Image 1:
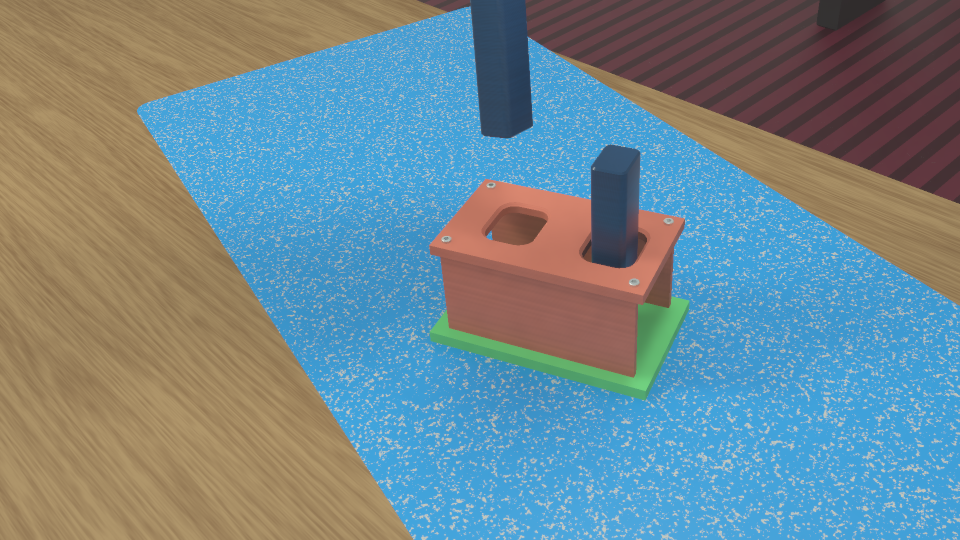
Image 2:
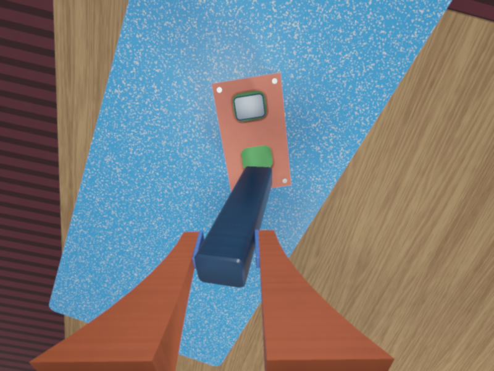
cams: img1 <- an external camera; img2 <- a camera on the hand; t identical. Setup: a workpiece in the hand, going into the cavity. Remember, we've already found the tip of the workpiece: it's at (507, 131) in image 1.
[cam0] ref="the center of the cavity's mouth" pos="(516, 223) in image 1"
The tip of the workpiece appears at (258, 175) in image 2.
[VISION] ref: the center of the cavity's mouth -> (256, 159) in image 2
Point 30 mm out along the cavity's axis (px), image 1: (512, 163)
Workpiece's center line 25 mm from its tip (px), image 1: (503, 69)
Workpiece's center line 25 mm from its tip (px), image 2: (251, 193)
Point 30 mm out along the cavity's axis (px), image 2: (258, 168)
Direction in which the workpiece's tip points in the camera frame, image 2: [0.21, -0.45, 0.87]
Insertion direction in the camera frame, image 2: [0.01, -0.32, 0.95]
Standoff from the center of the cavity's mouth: 44.7 mm
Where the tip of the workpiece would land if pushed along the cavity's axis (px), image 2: (256, 161)
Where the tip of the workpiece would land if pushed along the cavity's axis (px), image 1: (513, 221)
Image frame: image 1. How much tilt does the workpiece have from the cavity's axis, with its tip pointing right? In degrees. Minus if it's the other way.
0
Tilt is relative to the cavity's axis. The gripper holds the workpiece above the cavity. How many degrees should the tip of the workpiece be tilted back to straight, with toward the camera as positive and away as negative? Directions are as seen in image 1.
-14°
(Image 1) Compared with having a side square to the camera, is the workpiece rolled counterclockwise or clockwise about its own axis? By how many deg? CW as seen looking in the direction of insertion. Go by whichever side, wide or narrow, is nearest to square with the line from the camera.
34° clockwise
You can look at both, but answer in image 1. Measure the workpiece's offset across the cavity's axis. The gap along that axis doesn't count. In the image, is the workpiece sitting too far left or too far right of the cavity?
Left
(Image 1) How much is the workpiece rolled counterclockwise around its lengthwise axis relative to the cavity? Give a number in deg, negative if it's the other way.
-7
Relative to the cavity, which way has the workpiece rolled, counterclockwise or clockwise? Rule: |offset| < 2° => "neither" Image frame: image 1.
Clockwise
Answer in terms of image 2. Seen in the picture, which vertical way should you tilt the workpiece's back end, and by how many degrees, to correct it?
Up, 8°
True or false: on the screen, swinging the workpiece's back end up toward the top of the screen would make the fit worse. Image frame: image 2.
False
